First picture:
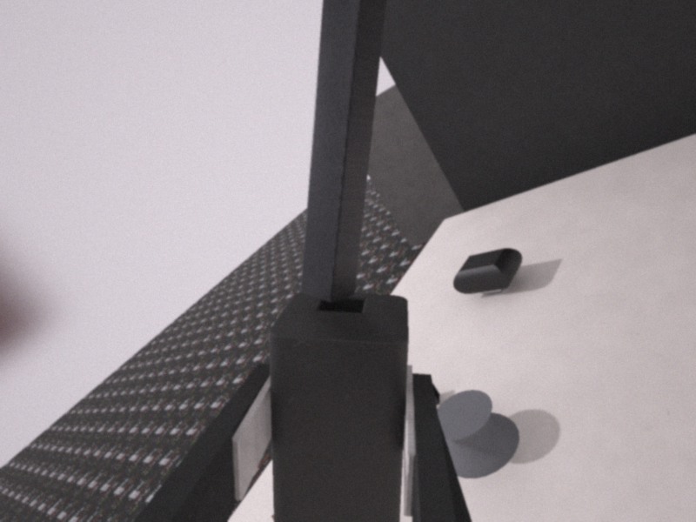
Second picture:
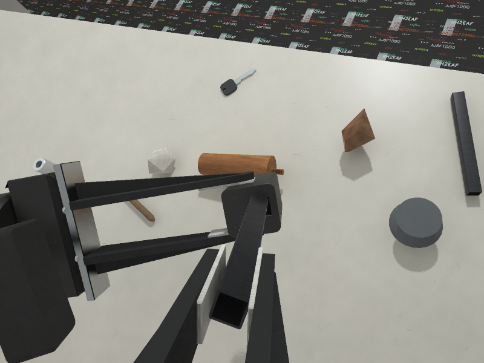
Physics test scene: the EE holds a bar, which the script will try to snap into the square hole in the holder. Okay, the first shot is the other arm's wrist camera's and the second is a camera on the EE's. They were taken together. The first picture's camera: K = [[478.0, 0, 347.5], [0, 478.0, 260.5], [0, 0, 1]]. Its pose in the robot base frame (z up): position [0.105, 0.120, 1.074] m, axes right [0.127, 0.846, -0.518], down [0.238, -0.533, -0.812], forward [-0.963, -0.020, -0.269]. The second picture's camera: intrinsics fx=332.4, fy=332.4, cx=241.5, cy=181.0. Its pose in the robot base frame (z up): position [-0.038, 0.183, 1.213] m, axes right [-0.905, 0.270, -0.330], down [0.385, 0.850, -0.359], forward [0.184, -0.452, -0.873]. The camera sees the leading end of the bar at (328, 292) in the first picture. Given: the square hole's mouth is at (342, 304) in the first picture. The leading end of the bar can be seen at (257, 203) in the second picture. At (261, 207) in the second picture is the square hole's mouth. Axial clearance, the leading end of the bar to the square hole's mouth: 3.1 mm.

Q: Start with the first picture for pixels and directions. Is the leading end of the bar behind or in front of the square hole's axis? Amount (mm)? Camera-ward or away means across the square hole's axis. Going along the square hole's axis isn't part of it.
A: 1 mm in front

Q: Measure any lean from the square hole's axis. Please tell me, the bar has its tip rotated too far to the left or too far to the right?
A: Too far to the left.

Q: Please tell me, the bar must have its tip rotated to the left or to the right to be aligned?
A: To the right.

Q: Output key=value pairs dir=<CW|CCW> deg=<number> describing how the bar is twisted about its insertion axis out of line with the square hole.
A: dir=CW deg=29

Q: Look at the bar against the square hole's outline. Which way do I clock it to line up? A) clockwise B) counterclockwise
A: B

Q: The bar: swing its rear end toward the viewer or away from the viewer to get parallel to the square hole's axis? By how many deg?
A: 1° away

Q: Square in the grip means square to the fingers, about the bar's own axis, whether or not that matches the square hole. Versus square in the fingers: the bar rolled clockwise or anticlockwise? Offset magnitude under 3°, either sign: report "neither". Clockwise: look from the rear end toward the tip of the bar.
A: Clockwise

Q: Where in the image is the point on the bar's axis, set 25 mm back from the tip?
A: (337, 191)

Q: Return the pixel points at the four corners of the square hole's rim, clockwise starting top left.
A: (324, 296), (365, 298), (361, 312), (317, 310)

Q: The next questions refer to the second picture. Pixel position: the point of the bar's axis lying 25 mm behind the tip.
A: (253, 217)

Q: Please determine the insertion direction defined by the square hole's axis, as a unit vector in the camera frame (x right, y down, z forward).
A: [0.13, -0.15, 0.98]

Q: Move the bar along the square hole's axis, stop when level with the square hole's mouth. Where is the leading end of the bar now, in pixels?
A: (258, 201)

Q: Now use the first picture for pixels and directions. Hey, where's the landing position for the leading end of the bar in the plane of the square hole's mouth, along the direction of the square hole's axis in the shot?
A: (327, 304)
